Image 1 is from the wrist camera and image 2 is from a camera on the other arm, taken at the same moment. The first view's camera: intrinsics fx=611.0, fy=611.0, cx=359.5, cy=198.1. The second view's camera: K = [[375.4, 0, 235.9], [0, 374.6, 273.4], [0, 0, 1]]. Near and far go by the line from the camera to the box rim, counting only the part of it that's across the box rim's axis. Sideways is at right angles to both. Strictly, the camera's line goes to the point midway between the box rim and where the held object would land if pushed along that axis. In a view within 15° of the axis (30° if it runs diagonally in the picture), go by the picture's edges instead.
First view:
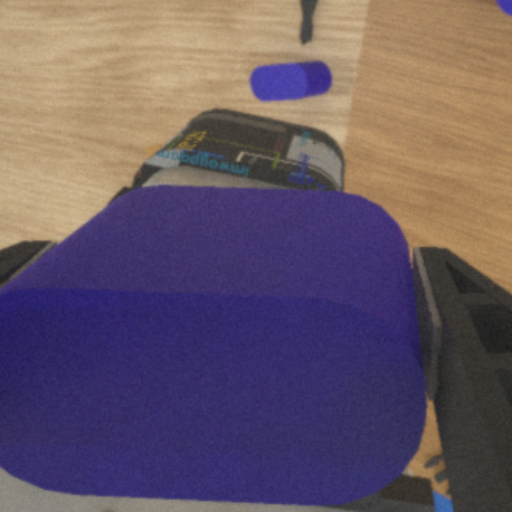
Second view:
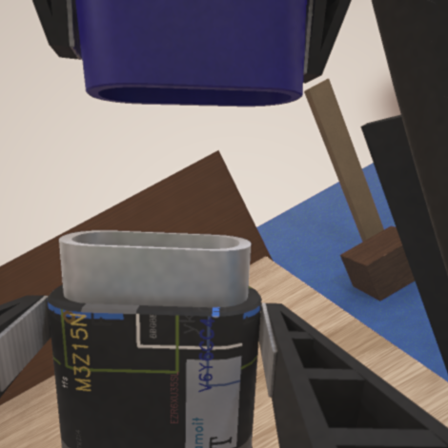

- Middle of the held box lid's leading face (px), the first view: [252, 264]
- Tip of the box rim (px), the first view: [227, 237]
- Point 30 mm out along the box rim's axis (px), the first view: [191, 315]
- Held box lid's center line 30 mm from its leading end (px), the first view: [191, 392]
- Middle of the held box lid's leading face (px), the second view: [198, 97]
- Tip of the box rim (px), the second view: [158, 239]
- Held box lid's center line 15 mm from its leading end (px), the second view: [195, 18]
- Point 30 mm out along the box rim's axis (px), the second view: [156, 85]
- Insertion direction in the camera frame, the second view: [-0.05, 0.96, 0.27]
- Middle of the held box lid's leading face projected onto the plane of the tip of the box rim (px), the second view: [196, 233]
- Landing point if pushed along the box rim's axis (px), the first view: [274, 197]
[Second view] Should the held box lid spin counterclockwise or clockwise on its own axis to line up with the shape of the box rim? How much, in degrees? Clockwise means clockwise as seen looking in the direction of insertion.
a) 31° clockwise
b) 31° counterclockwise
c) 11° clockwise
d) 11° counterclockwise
c
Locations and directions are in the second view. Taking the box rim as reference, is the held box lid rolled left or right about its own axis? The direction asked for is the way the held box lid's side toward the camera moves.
Right
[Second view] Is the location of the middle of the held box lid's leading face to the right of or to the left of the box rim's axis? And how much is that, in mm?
Right, 8.4 mm
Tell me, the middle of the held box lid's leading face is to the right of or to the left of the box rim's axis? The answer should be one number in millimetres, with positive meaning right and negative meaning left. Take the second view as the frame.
8.4
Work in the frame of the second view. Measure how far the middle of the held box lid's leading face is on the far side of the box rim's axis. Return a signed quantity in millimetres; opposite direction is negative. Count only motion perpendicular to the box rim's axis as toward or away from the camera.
8.9
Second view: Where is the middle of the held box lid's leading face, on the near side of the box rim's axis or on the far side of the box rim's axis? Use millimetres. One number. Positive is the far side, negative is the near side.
8.9
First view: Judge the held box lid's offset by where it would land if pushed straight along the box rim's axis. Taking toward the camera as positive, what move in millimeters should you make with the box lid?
-11.0 mm
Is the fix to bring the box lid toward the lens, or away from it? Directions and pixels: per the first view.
Away from the lens, 11.0 mm.
